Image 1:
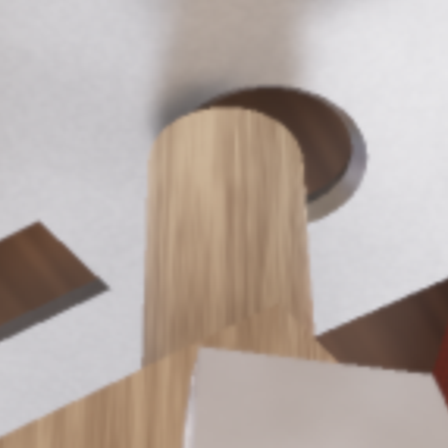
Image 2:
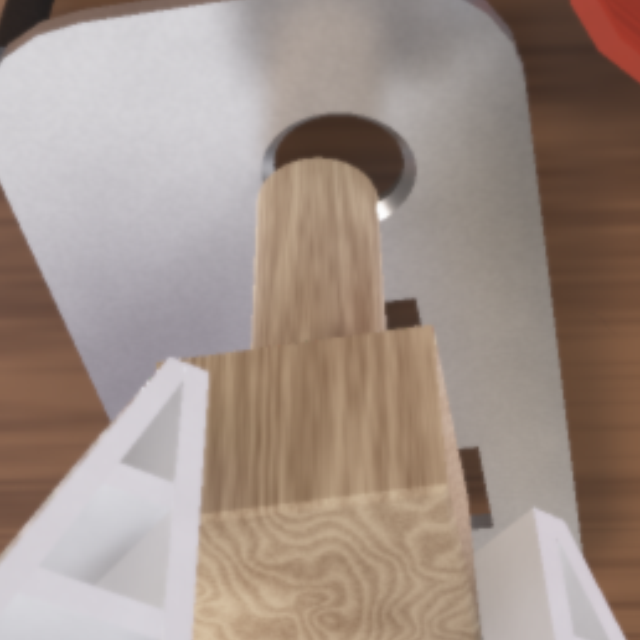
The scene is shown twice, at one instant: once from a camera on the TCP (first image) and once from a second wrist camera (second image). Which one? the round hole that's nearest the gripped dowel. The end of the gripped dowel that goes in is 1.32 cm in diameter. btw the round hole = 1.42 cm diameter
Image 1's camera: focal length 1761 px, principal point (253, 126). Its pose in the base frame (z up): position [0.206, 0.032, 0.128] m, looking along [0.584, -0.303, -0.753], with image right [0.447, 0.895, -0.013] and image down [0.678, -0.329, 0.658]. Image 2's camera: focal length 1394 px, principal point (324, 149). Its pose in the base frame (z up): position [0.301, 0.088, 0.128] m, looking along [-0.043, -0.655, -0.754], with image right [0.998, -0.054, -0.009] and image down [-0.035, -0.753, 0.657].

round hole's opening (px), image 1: (269, 159)
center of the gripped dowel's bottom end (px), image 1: (225, 166)
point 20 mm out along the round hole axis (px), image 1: (268, 333)
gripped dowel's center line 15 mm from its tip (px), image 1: (227, 296)
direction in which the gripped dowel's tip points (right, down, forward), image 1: [-0.03, -0.66, 0.75]
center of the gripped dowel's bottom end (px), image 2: (317, 204)
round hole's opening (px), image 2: (338, 172)
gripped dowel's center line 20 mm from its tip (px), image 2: (318, 340)
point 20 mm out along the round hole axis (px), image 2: (338, 310)
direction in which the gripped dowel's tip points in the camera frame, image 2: [-0.01, -0.63, 0.78]
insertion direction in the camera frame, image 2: [0.01, -0.66, 0.75]
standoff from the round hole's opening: 1.8 mm
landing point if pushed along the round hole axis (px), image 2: (317, 193)
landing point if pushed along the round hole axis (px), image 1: (225, 152)

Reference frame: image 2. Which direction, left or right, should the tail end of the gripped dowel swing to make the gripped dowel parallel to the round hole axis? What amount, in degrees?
left, 1.1 degrees

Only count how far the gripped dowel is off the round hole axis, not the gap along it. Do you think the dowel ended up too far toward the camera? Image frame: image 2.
No

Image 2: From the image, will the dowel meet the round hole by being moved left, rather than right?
No

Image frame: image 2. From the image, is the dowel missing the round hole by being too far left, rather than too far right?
Yes

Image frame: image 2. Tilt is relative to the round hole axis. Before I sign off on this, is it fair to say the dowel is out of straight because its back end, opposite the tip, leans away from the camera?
No

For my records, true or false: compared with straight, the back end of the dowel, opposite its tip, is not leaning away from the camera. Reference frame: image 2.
True

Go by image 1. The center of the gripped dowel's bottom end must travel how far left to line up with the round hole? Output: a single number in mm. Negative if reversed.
-3.8
